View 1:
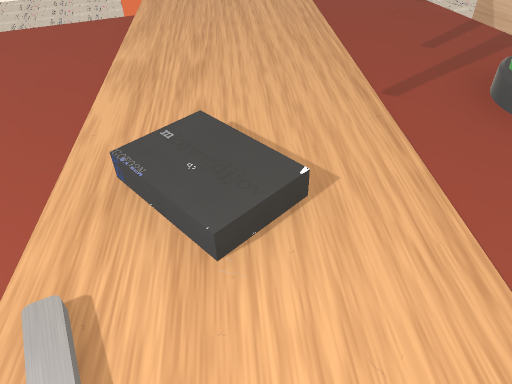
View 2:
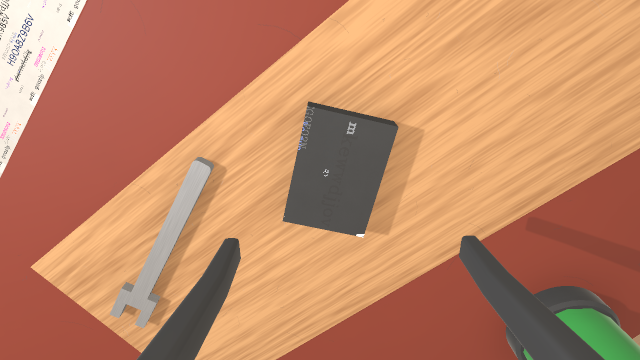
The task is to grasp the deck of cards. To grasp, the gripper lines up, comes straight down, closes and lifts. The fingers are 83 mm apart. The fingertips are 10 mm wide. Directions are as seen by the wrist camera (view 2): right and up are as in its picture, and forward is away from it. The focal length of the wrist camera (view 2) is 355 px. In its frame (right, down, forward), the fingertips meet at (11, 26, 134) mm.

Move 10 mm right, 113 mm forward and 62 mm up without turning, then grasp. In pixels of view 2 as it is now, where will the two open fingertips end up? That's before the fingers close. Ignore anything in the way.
(291, 128) and (410, 126)

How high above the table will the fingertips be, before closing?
12 mm

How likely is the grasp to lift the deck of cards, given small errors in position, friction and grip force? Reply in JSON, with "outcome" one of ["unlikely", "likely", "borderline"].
{"outcome": "likely"}
